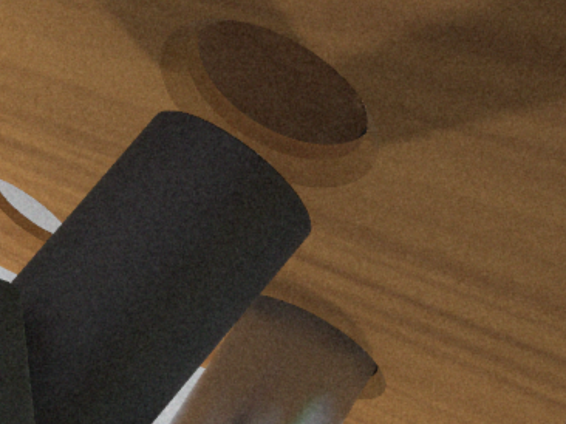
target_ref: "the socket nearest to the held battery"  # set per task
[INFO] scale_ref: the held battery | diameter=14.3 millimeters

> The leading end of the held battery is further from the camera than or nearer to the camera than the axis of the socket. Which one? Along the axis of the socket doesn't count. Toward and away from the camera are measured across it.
further
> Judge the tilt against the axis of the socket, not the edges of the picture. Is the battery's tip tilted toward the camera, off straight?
Yes.
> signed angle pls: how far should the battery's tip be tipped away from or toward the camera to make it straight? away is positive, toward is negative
+10°
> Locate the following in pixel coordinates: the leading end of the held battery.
[232, 172]
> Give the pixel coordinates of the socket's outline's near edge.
[296, 58]
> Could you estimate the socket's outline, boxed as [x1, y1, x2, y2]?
[177, 35, 356, 174]
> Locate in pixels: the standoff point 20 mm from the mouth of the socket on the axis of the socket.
[116, 313]
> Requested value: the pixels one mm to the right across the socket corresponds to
13.5
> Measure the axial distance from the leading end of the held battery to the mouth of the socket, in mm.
5.4 mm
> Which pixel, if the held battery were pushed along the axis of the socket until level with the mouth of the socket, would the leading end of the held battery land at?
[268, 120]
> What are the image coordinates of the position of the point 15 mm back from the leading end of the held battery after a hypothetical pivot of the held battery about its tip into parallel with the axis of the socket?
[122, 329]
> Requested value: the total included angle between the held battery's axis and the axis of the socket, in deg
11°
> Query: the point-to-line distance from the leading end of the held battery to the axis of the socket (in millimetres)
1.3 mm
